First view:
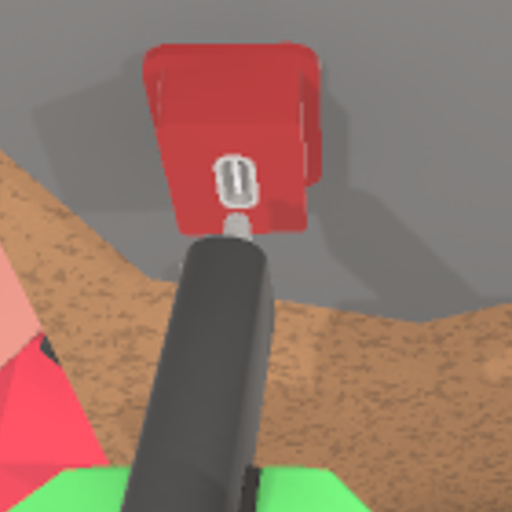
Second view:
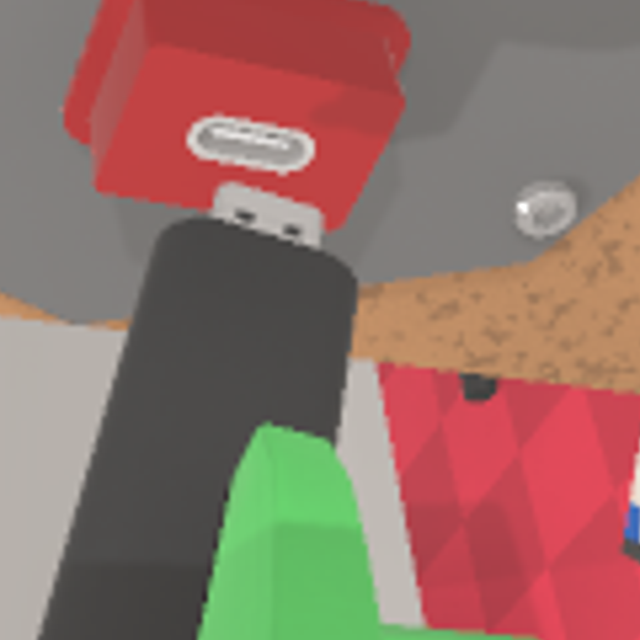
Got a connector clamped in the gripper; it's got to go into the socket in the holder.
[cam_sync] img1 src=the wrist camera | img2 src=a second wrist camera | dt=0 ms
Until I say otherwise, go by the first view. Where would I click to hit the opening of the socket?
x=236, y=182
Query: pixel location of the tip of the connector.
x=241, y=240
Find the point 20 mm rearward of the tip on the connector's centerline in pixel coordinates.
x=212, y=382
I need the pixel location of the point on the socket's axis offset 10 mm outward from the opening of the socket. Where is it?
x=234, y=258
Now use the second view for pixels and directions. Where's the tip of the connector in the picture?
x=270, y=204
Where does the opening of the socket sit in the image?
x=252, y=144
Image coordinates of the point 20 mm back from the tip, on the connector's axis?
x=226, y=412
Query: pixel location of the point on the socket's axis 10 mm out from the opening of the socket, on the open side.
x=268, y=232
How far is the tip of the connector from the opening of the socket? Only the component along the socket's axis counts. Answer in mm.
8 mm
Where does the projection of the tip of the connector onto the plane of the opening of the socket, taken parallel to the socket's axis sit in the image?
x=258, y=139
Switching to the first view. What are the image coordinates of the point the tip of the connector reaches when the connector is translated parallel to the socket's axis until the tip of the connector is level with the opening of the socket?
x=242, y=184
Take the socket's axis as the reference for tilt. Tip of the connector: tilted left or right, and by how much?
Right by 7°
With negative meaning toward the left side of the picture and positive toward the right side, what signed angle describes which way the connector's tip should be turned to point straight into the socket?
-7°
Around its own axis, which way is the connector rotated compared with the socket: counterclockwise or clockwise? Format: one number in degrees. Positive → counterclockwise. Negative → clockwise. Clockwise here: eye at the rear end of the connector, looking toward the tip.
3
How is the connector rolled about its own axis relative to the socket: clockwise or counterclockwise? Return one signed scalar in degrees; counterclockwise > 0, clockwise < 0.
3
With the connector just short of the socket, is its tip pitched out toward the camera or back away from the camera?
Back away from the camera
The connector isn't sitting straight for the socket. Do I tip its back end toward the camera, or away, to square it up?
Away
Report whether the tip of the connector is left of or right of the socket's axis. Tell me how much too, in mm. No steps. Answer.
1 mm right
